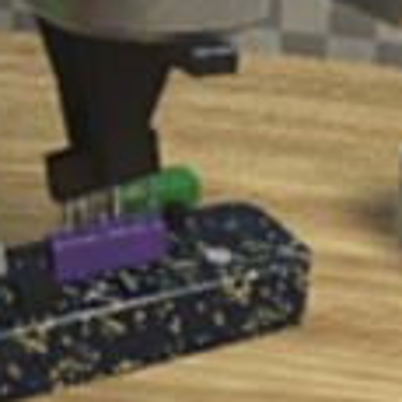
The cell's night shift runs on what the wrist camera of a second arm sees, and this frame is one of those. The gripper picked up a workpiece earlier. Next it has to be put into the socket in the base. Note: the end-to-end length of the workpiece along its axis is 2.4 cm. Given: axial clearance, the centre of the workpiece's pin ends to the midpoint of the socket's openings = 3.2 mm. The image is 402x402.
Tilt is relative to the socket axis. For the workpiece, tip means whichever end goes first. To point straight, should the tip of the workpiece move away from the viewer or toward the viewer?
toward
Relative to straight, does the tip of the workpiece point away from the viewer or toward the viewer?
away
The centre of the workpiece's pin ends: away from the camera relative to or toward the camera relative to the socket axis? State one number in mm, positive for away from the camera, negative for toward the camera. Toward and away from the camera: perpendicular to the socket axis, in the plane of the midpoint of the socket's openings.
+0.5
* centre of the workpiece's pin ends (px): [109, 216]
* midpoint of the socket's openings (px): [105, 227]
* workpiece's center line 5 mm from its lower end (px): [107, 201]
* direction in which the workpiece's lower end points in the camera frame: [0.06, 0.77, 0.64]
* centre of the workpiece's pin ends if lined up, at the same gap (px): [105, 217]
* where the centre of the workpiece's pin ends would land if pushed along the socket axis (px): [109, 227]
